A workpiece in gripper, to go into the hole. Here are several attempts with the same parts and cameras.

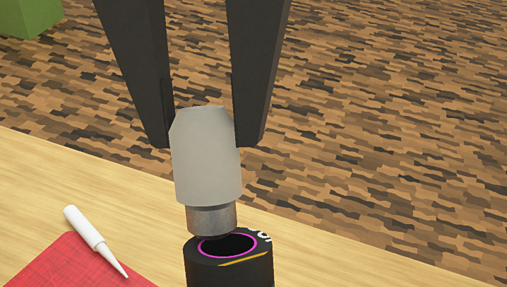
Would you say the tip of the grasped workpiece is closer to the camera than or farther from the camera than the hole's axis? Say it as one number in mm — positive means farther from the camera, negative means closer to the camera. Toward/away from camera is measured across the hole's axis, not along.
7.6
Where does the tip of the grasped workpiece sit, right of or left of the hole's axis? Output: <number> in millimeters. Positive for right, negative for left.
-4.5
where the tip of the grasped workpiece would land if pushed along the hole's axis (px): [213, 236]

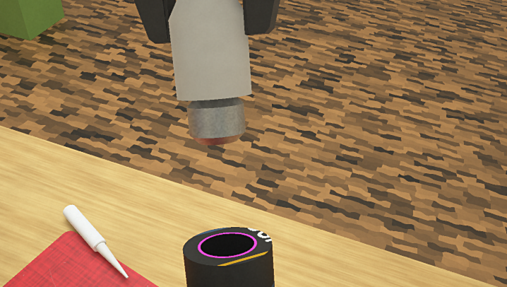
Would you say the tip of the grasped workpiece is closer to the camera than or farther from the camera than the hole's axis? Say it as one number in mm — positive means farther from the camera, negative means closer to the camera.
0.0
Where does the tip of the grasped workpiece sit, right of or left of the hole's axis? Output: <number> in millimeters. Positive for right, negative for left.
0.0
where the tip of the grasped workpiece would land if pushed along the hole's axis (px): [227, 244]
